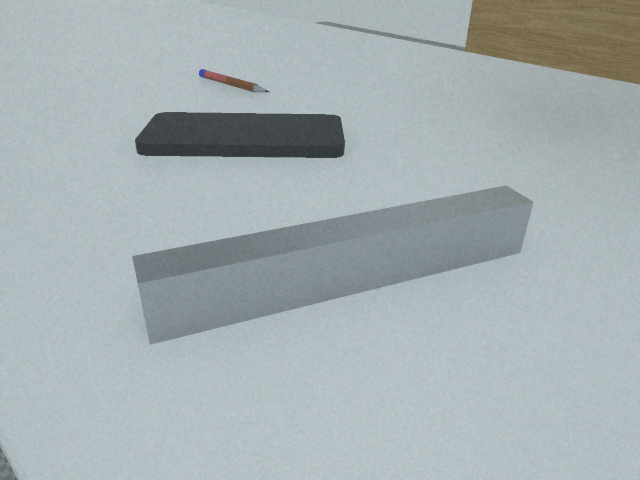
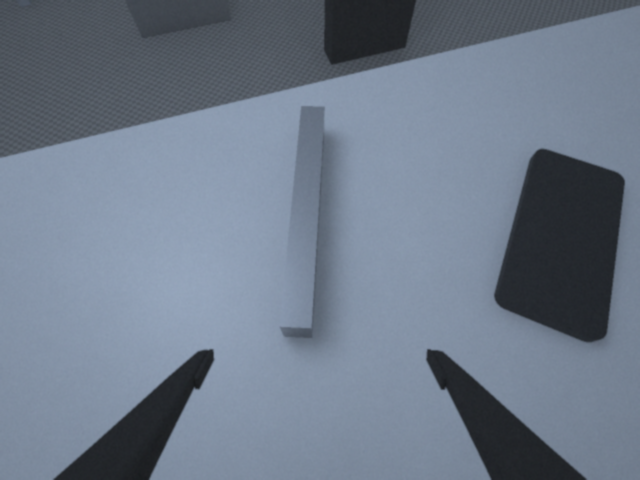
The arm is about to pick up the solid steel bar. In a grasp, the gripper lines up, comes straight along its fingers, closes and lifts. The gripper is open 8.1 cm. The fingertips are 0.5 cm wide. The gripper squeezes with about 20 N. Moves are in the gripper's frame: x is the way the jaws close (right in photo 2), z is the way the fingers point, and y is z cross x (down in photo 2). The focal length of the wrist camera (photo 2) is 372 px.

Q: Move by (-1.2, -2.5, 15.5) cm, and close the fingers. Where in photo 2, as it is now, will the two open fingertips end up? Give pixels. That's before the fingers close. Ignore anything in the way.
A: (251, 216) and (357, 216)

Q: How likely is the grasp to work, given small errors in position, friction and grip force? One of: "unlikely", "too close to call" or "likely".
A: too close to call

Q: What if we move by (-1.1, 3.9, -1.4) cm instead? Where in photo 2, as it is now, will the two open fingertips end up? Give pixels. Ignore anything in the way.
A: (181, 468) and (400, 468)

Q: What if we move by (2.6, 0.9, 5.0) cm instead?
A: (292, 318) and (449, 318)
